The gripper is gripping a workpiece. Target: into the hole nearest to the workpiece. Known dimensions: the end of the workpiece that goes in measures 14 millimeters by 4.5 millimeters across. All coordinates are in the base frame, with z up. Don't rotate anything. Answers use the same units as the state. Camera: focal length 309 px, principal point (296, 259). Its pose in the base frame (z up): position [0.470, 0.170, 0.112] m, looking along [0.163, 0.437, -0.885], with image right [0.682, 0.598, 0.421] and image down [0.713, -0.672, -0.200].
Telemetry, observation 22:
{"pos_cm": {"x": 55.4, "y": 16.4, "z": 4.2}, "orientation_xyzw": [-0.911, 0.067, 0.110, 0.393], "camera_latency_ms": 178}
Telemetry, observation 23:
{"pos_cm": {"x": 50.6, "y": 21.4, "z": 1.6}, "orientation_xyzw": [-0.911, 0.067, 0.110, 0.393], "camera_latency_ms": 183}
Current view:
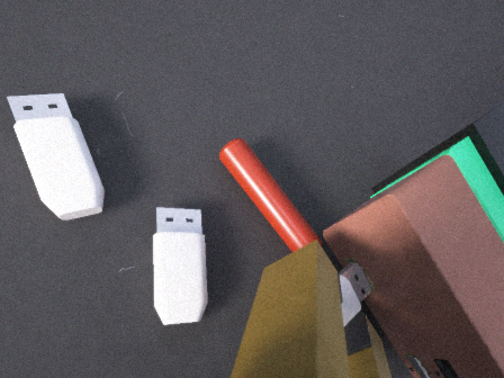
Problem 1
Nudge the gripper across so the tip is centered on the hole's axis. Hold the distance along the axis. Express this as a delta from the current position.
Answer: {"x": -0.1, "y": 0.0, "z": -0.1}

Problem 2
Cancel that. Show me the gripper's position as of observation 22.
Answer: {"x": 55.4, "y": 16.4, "z": 4.2}
